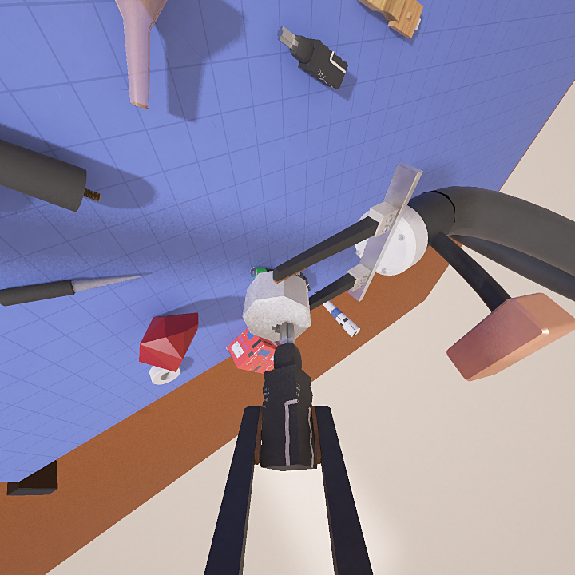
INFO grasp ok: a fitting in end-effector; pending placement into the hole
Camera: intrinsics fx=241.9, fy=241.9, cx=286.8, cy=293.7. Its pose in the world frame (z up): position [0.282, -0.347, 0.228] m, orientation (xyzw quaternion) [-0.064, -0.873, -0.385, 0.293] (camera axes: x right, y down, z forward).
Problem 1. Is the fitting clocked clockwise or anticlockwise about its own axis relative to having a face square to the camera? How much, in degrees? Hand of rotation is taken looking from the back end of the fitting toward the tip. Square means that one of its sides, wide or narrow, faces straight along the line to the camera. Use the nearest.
Hard to tell from this view: somewhere between 7° anticlockwise and 37° anticlockwise. A closer look or another angle would help.
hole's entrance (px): (278, 328)
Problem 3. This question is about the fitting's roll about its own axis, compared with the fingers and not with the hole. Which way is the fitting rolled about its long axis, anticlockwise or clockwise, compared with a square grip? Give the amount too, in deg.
Hard to tell from this view: probably between 22° anticlockwise and 52° anticlockwise. I'd look again from closer, or from another side.
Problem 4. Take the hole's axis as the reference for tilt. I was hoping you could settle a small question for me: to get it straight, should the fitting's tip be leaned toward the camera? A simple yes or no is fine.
No
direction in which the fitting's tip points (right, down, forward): [-0.02, -0.75, 0.66]
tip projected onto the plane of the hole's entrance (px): (287, 324)
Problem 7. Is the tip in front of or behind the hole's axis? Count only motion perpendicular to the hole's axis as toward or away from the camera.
in front
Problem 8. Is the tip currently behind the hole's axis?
no
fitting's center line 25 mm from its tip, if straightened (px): (287, 363)
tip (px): (287, 325)
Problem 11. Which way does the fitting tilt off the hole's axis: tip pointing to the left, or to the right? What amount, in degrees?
left, 1°
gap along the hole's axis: 1 mm
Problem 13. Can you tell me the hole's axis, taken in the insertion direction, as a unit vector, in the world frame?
[-0.57, 0.04, -0.82]
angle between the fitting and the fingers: 25°
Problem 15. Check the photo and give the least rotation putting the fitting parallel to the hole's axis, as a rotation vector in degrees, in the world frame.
[5, 1, -3]
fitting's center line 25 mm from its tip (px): (287, 366)
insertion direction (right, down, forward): [0.00, -0.68, 0.73]
